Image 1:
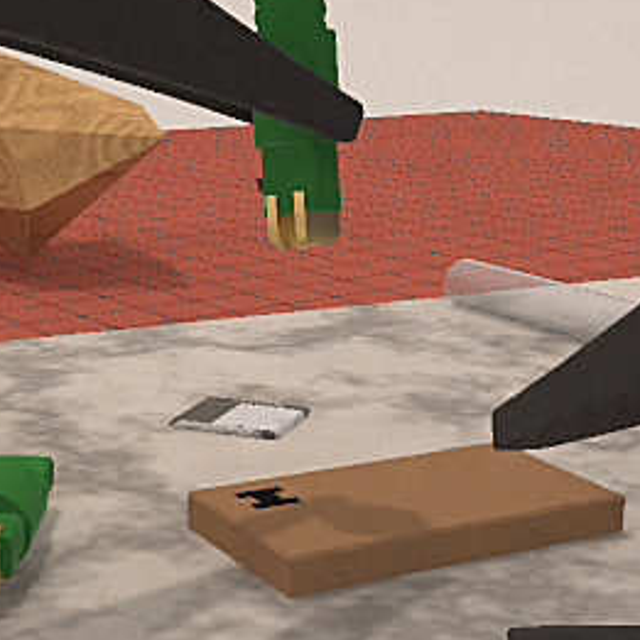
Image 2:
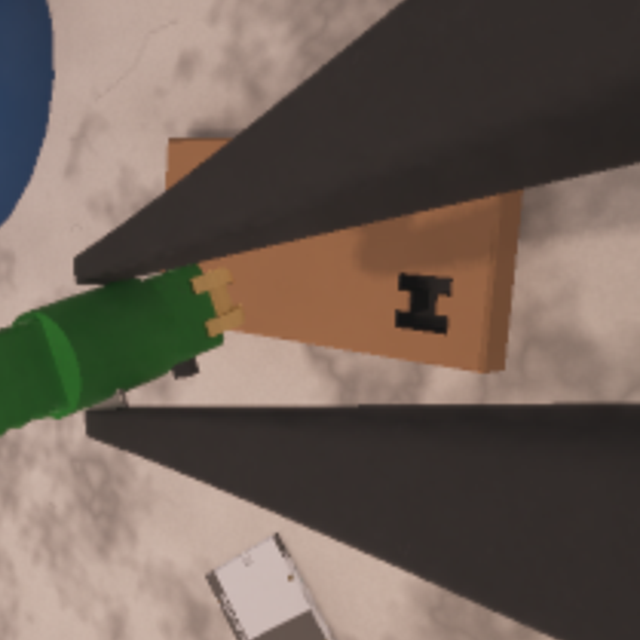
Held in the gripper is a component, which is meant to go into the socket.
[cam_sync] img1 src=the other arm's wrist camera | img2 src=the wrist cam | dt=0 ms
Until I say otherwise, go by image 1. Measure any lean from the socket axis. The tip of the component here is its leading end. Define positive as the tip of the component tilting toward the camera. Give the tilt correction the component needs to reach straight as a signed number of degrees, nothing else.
-12
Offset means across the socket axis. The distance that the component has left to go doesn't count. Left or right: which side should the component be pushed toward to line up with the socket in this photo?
left
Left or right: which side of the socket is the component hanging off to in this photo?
right
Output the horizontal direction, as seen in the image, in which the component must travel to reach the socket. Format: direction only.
left
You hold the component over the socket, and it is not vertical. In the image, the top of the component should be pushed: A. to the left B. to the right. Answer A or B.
B
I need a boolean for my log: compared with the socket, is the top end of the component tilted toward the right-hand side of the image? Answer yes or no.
no
